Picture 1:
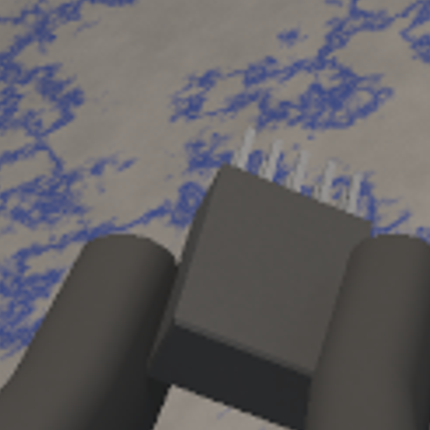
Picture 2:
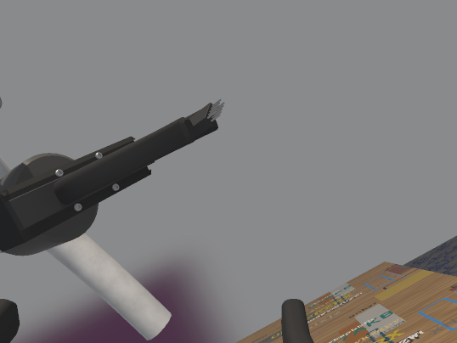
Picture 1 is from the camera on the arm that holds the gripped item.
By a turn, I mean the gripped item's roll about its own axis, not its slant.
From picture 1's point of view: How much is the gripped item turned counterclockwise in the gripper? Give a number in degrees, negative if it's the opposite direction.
-29
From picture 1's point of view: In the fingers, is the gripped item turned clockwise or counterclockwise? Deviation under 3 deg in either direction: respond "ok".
clockwise
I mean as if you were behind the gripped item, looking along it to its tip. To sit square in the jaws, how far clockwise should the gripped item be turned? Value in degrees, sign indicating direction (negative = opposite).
-29
